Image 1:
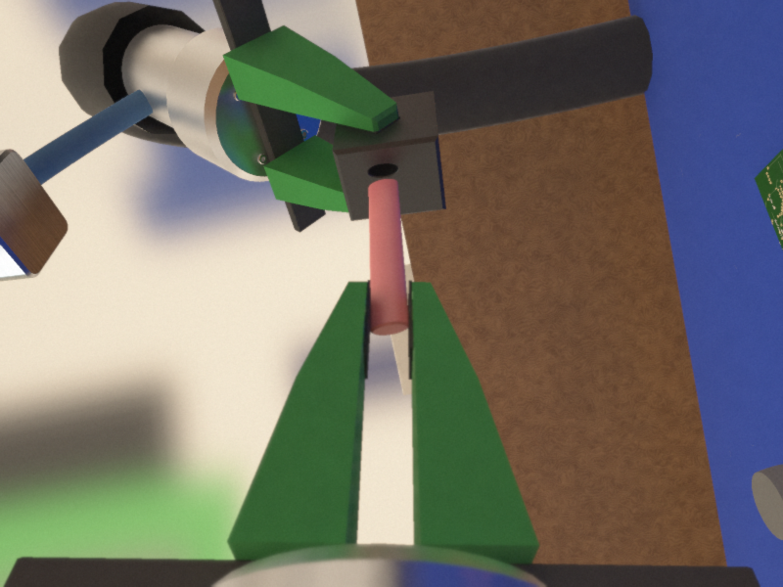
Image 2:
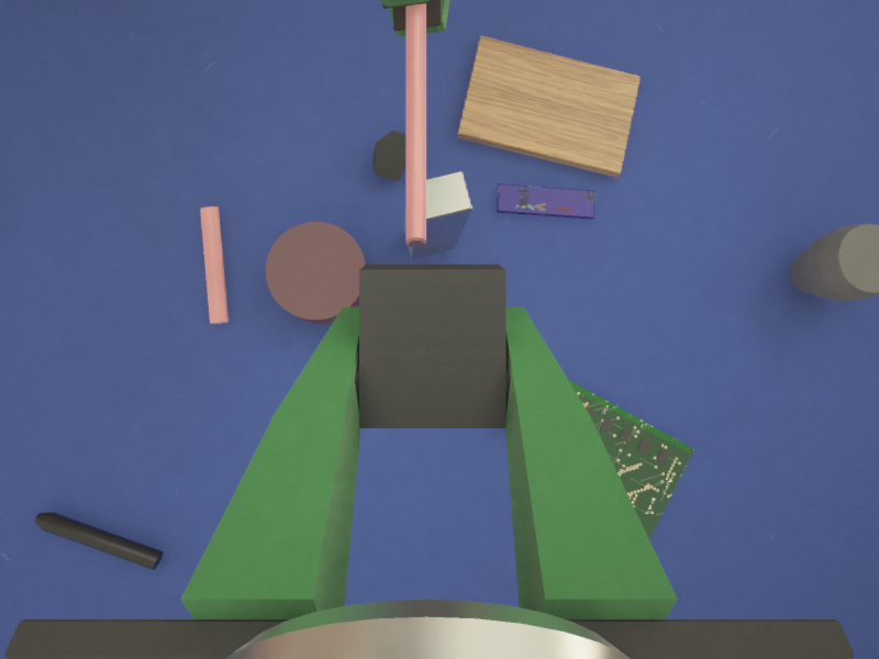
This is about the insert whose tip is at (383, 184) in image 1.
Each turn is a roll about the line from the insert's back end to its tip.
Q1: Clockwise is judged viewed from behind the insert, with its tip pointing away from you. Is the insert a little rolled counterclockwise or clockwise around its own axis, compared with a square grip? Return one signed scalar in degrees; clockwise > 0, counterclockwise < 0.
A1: -13

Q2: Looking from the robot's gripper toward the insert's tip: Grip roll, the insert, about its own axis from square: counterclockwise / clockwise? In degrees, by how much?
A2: counterclockwise, 13°

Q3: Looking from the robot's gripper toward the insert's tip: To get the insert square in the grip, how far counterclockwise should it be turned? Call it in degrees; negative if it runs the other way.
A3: -13
